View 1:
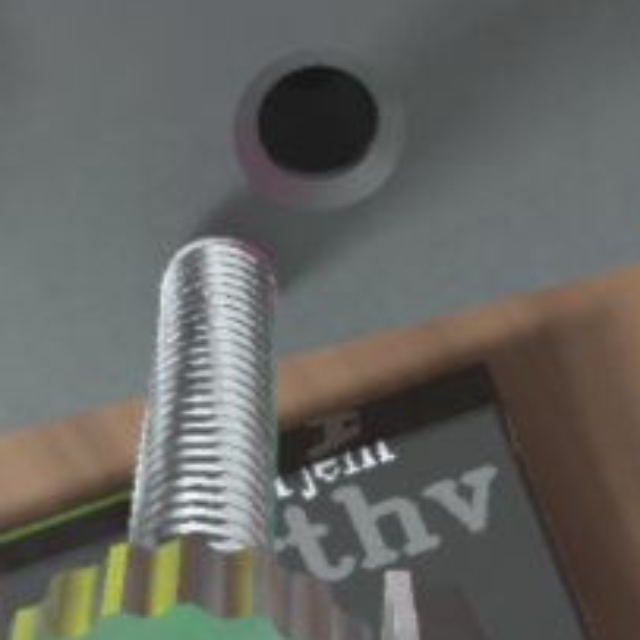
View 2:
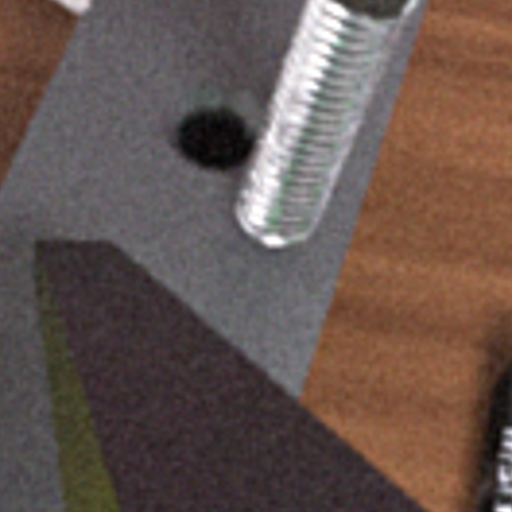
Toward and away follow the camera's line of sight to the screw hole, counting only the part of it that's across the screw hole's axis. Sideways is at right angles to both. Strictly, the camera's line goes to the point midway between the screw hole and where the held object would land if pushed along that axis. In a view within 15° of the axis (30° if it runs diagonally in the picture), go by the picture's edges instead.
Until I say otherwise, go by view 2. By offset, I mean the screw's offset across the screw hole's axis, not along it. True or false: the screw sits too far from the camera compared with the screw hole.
False
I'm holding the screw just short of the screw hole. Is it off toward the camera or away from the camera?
It's off toward the camera.
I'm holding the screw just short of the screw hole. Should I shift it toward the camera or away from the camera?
I should shift it away from the camera.
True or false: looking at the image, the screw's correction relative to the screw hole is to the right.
False
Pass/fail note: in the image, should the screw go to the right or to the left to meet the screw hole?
To the left
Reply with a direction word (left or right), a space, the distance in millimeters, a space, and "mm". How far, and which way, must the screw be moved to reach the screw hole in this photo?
left 9.9 mm
